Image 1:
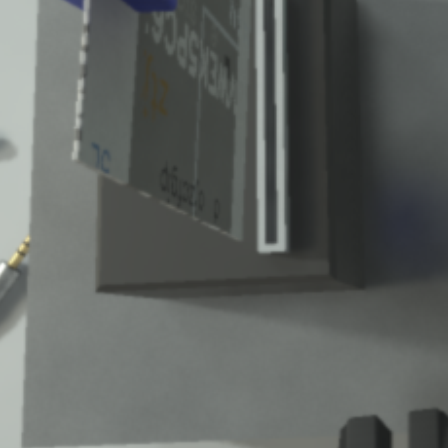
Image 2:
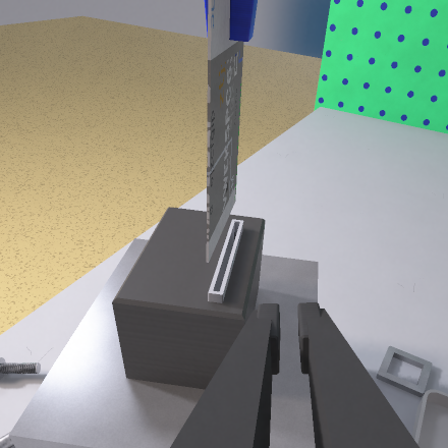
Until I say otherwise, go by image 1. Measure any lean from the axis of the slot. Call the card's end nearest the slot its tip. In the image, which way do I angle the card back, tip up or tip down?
Tip up

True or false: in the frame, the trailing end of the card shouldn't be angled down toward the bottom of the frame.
False

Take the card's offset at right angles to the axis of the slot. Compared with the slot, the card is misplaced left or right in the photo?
Left

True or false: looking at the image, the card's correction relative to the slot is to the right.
True

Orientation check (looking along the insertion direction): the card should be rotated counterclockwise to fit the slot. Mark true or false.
True

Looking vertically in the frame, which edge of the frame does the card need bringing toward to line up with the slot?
The top edge

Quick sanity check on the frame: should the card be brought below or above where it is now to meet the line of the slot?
Above
